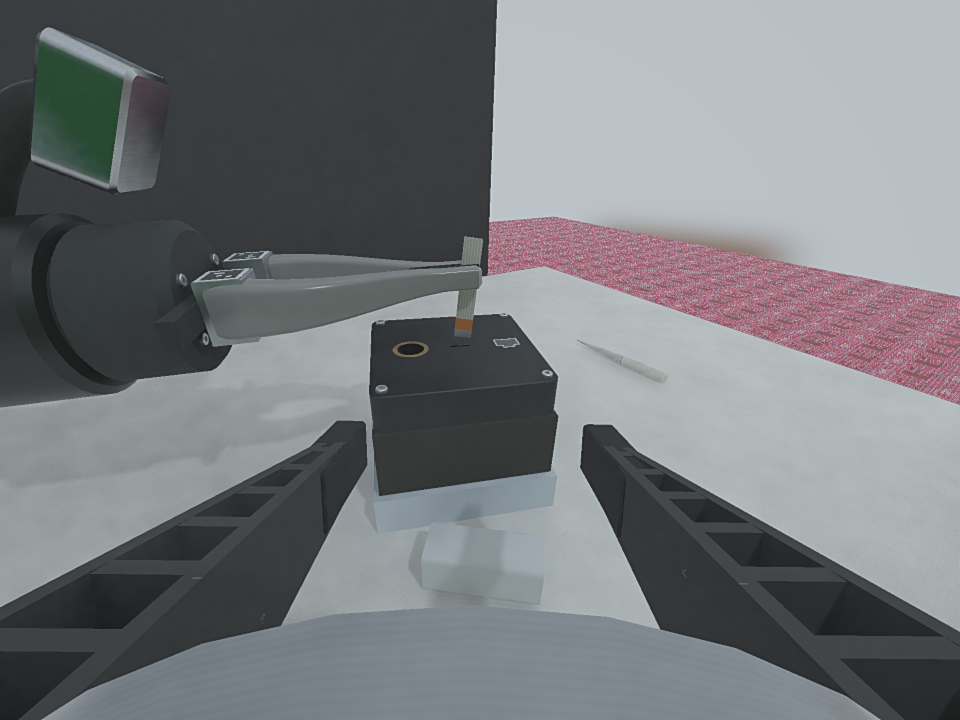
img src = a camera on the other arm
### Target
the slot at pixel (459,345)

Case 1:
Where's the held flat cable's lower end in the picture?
(462, 337)
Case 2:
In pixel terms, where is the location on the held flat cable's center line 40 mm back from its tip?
(471, 258)
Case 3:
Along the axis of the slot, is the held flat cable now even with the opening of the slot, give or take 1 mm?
No
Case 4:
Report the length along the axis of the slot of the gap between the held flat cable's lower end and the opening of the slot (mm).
10.5 mm
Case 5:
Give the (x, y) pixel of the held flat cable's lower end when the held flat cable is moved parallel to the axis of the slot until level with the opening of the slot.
(462, 355)
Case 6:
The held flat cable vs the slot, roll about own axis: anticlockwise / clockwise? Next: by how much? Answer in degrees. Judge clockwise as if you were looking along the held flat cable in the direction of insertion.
Can't tell exactly from this view: somewhere between 27° clockwise and 1° anticlockwise. I'd look again from closer, or from another side.
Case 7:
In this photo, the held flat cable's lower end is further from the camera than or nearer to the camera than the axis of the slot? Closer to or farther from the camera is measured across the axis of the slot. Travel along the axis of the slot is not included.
Nearer
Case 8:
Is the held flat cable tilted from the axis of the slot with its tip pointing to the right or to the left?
Left
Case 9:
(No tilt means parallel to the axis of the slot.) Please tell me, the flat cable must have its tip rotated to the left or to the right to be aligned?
To the right.
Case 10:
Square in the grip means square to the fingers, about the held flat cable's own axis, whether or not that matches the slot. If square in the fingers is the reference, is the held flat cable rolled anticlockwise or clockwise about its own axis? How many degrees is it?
Can't tell exactly from this view: probably between 38° clockwise and 10° clockwise. A closer look or another angle would help.
